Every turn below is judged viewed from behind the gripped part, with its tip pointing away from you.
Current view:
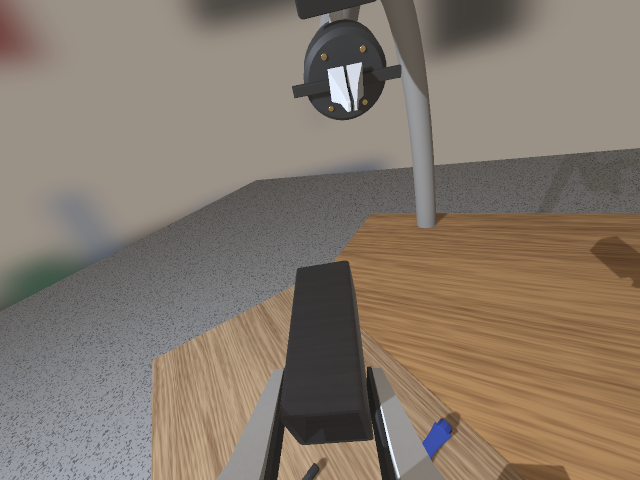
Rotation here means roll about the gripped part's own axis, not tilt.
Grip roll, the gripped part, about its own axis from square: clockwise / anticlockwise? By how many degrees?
11° anticlockwise
